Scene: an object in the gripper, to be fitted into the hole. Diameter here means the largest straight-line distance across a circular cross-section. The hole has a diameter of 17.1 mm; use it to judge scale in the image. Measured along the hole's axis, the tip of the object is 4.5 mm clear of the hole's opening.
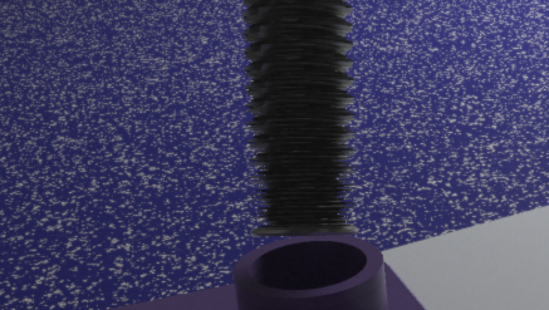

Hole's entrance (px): (308, 264)
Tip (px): (304, 235)
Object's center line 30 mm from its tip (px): (298, 26)
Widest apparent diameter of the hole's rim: 118 px
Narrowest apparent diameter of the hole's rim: 48 px
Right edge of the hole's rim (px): (366, 257)
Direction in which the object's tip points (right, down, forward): [0.02, 1.00, 0.06]
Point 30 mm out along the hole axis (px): (283, 62)
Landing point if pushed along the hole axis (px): (308, 264)
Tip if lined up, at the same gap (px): (305, 236)

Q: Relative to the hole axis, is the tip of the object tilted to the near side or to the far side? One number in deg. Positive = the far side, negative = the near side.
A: -23

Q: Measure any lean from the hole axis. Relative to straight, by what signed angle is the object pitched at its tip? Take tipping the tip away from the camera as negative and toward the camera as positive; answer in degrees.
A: +23°

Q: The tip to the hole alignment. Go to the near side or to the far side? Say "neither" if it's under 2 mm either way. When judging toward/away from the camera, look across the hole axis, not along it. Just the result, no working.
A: neither

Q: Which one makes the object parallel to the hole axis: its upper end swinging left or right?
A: Left

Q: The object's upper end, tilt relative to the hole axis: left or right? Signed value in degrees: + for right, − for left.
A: 5
